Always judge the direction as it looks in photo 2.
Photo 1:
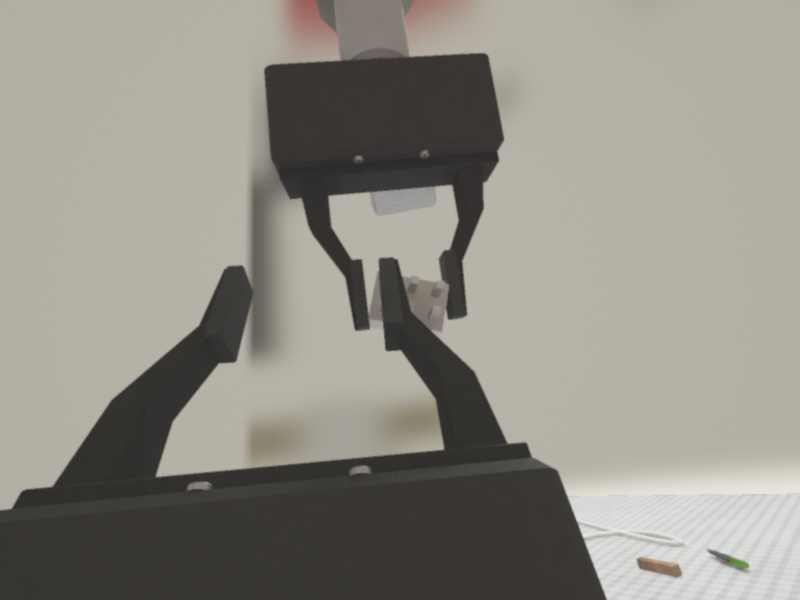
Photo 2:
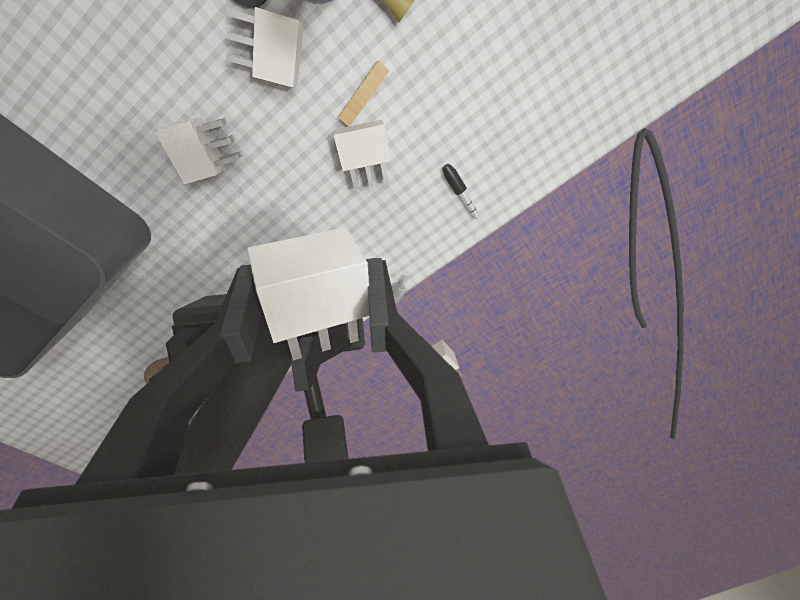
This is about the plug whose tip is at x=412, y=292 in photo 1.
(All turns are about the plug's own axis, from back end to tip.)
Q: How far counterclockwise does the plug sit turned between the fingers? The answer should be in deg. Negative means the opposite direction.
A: 17.3

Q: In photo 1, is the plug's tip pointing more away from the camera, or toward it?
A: toward
